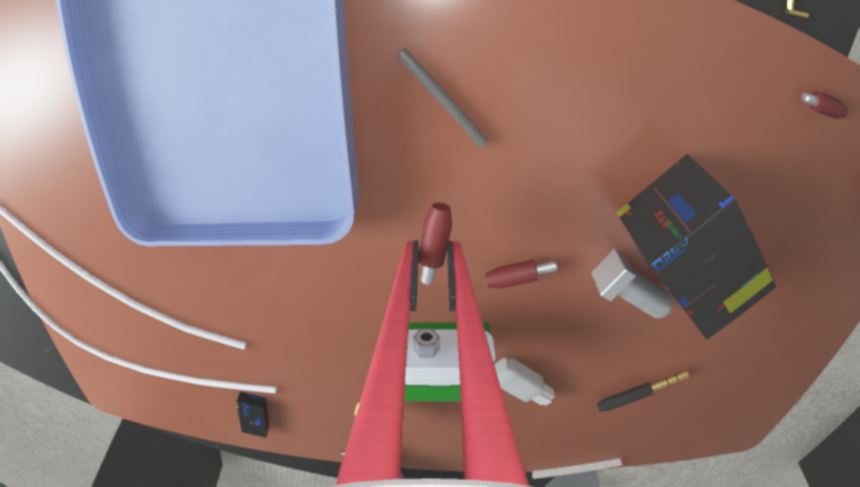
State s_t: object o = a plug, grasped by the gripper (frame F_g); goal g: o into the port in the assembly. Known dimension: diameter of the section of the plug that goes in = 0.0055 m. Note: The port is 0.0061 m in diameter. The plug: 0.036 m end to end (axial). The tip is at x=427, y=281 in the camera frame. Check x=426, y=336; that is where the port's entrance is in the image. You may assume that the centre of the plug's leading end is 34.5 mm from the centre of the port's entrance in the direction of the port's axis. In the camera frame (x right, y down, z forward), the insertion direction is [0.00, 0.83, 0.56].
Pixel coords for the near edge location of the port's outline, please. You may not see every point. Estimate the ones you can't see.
x=426, y=341
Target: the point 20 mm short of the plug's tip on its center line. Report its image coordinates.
x=434, y=242
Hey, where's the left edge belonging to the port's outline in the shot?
x=420, y=336
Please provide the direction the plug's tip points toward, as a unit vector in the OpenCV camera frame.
[-0.16, 0.84, 0.52]
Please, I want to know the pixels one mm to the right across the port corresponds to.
2.1
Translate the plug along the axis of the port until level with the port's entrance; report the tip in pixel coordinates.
x=427, y=337
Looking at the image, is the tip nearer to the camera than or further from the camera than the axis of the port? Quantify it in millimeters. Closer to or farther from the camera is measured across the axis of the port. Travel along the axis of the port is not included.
0.4 mm nearer
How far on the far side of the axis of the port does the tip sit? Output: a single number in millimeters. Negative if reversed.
-0.4
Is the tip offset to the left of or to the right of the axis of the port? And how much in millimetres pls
0.4 mm right
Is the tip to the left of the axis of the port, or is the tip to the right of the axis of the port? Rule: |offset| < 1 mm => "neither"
neither
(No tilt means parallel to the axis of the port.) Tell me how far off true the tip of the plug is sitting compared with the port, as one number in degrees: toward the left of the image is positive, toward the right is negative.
9°
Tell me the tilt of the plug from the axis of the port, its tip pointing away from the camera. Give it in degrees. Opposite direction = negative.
-2
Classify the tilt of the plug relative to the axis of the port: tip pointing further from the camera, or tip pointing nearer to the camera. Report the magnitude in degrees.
2° nearer
